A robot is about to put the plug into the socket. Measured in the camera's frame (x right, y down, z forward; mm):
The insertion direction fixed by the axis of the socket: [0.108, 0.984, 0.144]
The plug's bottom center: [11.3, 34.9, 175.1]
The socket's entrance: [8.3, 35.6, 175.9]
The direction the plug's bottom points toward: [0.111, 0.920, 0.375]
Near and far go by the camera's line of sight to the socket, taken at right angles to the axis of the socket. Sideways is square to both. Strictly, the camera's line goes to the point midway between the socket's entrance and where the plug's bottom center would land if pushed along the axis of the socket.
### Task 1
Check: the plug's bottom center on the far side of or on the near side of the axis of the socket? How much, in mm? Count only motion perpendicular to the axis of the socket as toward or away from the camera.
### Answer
near side, 1 mm
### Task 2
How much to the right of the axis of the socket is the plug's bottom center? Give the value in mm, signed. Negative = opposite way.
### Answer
+3
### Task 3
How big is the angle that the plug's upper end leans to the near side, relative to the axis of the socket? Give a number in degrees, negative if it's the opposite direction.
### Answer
+14
